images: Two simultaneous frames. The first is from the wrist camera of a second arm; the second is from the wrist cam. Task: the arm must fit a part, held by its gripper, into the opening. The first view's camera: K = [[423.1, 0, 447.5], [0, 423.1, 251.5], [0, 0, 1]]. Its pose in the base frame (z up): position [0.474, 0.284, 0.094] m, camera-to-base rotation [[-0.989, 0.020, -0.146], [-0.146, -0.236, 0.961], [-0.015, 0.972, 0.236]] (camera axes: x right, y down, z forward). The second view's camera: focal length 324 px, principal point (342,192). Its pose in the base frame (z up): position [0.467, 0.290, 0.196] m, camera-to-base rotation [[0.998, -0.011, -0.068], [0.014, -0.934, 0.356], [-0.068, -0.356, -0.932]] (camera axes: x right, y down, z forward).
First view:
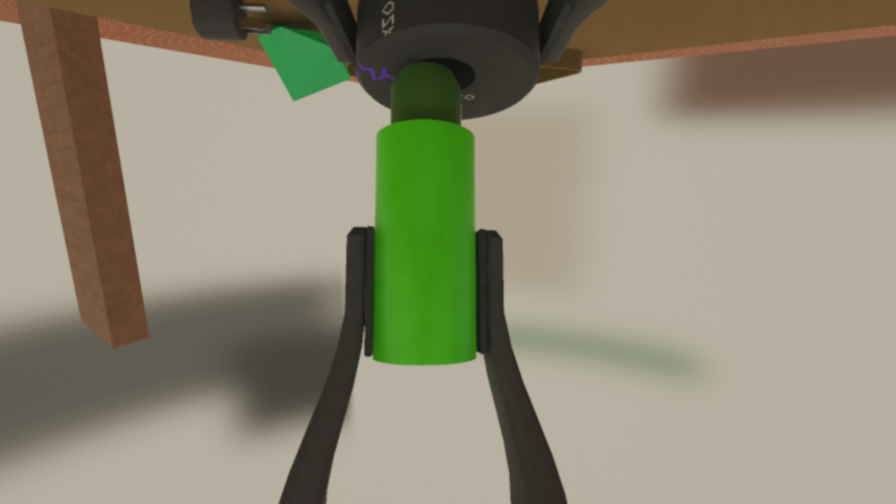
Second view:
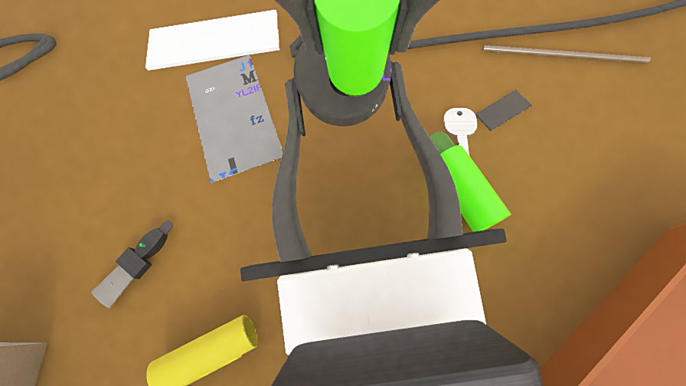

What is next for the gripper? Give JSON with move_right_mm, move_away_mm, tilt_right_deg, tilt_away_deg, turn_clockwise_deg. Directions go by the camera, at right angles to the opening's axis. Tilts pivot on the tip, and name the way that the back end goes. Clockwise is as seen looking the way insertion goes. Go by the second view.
{"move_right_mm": -3.8, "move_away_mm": 2.3, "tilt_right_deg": 0, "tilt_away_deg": 0, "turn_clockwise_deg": 0}

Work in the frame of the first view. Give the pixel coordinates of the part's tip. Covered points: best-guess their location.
(426,76)

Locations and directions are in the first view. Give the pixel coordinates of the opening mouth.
(441,76)

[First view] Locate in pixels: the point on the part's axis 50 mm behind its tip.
(425,293)

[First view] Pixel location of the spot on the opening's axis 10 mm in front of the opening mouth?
(441,116)

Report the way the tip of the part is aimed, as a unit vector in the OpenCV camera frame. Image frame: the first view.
[0.00, -1.00, 0.10]

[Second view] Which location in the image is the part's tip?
(355,81)

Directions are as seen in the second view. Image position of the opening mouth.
(347,77)

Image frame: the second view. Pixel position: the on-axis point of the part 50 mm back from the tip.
(356,18)

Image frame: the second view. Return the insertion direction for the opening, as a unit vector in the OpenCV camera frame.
[0.03, 0.03, 1.00]

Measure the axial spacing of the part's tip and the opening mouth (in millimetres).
1.5 mm

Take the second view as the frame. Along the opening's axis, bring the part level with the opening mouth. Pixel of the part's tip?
(355,82)

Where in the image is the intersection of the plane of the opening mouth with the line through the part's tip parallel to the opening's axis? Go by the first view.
(426,70)

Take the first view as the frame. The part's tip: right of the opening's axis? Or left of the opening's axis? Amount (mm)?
left, 3.5 mm

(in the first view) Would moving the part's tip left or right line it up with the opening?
right
